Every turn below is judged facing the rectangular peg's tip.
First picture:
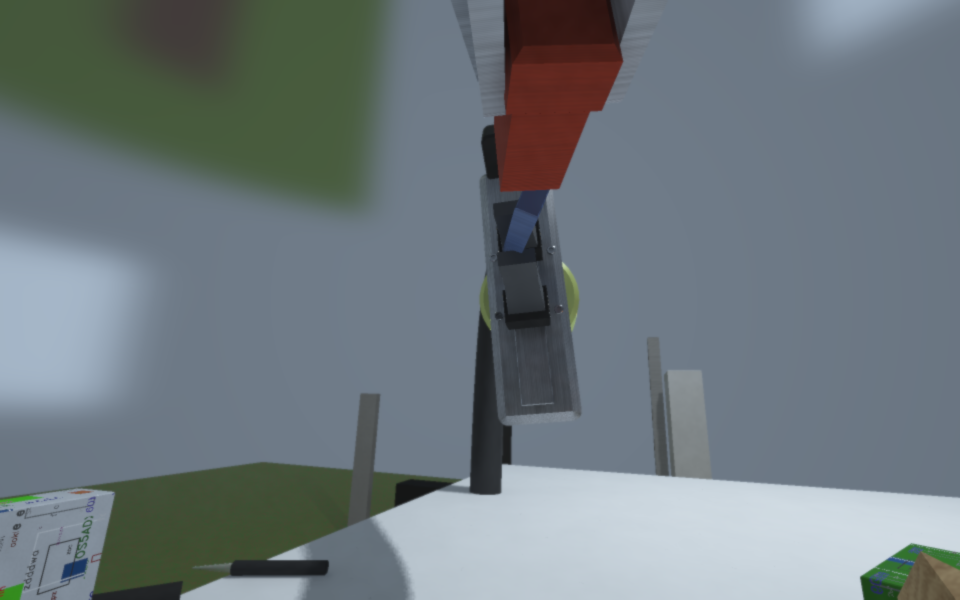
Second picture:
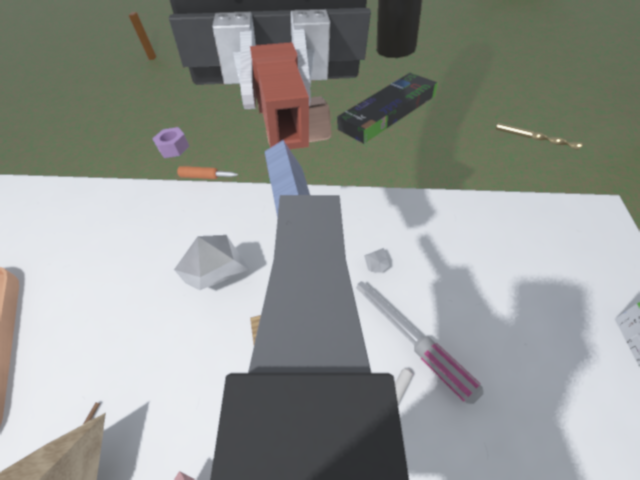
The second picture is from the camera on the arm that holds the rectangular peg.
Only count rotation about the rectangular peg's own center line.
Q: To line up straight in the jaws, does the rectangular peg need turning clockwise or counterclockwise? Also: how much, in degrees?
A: Counterclockwise, 26.6 degrees
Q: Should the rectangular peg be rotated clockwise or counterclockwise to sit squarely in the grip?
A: Counterclockwise
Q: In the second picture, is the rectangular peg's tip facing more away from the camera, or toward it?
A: Away
